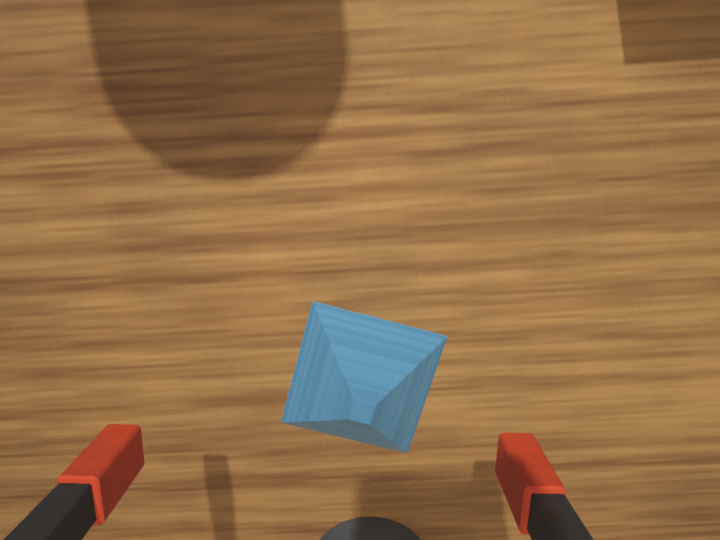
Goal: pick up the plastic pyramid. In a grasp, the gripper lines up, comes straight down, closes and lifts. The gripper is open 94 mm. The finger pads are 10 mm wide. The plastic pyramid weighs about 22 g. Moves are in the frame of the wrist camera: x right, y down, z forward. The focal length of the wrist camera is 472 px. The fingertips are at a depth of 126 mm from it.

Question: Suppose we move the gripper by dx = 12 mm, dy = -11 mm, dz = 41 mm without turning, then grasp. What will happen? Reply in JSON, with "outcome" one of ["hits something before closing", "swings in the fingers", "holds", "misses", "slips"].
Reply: {"outcome": "slips"}

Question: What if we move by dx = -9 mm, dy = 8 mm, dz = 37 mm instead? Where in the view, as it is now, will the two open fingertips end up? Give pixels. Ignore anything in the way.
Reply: (167, 428) and (439, 434)
